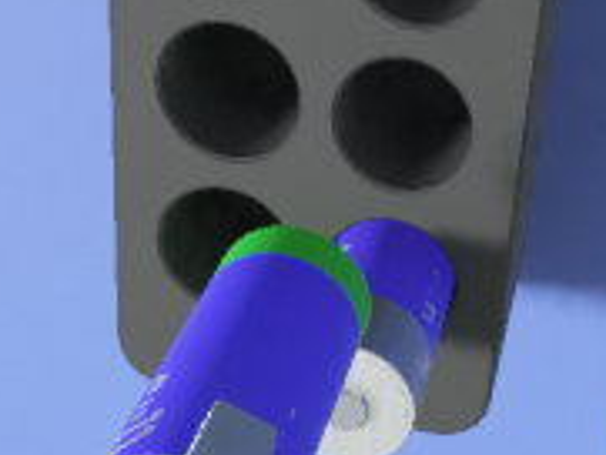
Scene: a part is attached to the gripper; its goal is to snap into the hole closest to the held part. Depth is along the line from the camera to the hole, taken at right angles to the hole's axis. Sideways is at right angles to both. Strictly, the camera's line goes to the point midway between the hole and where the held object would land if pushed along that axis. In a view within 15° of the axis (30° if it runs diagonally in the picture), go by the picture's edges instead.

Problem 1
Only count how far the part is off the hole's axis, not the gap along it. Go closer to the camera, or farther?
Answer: Closer.
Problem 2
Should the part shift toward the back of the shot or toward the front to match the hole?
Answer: Toward the front
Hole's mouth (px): x=403, y=127
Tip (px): x=295, y=295
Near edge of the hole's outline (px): x=430, y=68
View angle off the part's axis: 31°
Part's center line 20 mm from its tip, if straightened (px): x=257, y=379
